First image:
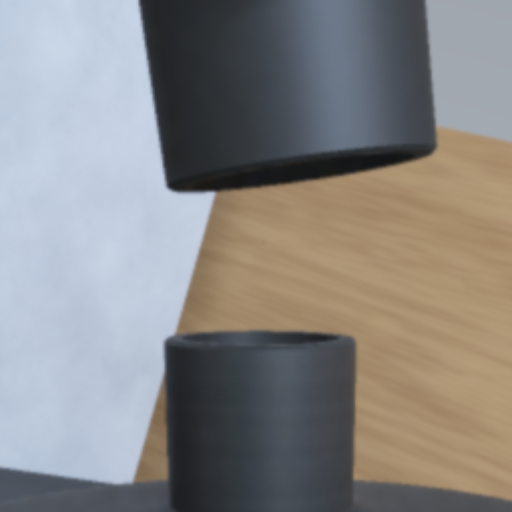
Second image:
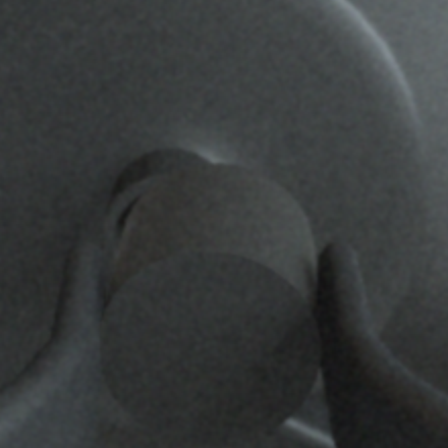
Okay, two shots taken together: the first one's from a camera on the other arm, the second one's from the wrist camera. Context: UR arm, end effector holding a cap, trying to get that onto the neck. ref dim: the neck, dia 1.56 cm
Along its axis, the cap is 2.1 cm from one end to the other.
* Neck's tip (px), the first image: [260, 337]
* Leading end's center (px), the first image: [301, 172]
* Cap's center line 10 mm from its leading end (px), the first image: [283, 19]
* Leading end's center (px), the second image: [217, 252]
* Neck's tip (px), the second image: [169, 242]
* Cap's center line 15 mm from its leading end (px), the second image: [211, 320]
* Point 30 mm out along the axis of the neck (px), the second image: [161, 341]
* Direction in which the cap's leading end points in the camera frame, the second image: [0.02, -0.48, 0.88]
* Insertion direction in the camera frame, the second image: [-0.03, -0.36, 0.93]
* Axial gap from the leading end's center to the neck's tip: 12.0 mm
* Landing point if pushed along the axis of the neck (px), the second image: [216, 219]
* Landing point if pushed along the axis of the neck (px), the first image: [299, 343]
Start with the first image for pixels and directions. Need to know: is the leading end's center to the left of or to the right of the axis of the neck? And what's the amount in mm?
3.1 mm right
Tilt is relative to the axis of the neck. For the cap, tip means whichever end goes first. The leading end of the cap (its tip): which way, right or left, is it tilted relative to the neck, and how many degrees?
Right, 8°
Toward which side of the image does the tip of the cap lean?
Right
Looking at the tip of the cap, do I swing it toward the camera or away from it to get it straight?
Away
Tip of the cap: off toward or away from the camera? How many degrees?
Toward, 2°
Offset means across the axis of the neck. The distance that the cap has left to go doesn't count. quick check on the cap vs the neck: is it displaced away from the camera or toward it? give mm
toward the camera, 5.1 mm
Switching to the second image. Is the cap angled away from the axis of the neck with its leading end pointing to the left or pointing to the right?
Right
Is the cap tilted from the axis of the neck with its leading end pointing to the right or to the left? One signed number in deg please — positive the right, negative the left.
3
